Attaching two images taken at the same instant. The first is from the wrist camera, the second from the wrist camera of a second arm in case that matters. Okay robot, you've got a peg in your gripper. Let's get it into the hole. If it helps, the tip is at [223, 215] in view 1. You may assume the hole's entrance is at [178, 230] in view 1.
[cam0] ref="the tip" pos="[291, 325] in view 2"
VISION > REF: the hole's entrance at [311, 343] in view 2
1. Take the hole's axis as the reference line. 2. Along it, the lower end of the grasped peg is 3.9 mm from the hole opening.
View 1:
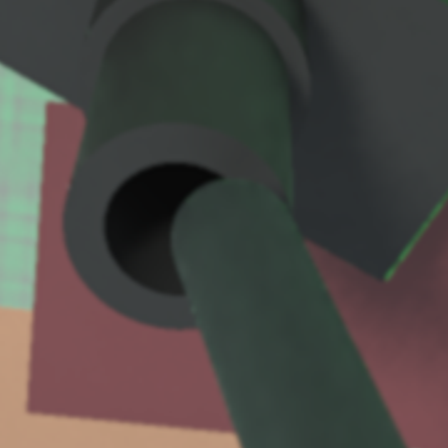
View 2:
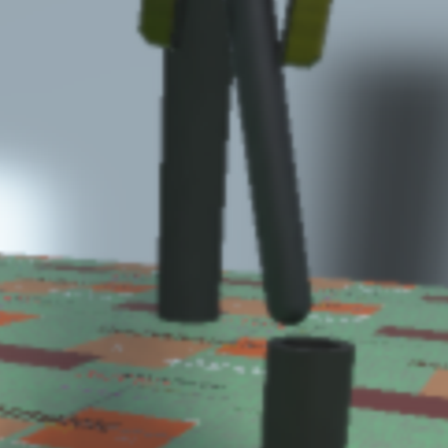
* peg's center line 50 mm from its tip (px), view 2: [256, 56]
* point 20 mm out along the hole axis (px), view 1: [164, 353]
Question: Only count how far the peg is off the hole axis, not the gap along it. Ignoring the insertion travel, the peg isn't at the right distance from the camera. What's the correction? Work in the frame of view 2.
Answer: Move it farther from the camera.
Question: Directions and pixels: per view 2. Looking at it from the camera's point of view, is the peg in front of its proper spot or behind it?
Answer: front
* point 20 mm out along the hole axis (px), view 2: [318, 242]
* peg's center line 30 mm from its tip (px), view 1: [310, 419]
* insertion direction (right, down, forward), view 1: [-0.11, -0.50, 0.86]
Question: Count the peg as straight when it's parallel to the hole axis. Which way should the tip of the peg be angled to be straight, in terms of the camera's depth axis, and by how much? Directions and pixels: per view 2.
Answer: Away from the camera, 2.4°
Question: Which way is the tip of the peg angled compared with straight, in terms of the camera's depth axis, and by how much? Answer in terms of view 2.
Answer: Toward the camera, 2.4°
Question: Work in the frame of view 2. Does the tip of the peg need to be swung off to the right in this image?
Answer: No.
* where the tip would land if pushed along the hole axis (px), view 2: [290, 344]
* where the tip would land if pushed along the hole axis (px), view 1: [224, 194]
